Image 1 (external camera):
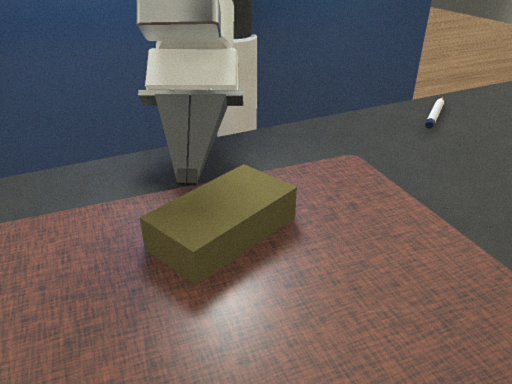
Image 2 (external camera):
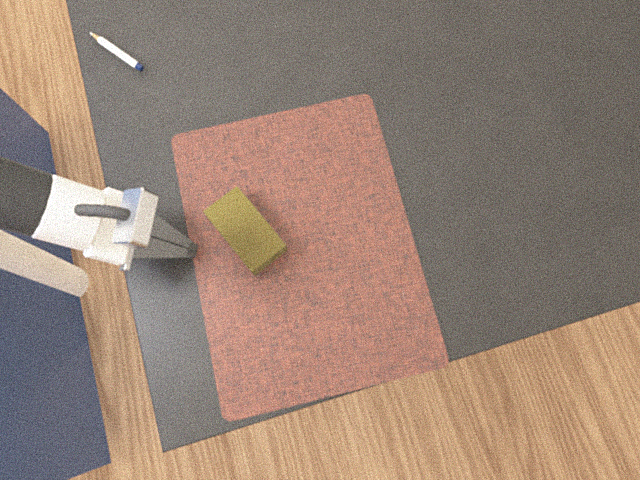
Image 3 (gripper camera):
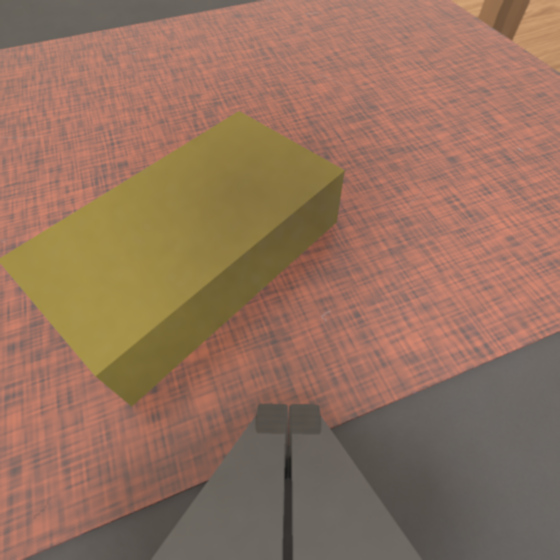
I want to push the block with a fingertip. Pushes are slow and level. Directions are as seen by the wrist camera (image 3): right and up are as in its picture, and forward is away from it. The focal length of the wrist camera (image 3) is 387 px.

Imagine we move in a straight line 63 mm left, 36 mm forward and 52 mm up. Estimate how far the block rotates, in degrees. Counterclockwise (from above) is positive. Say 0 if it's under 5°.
-48
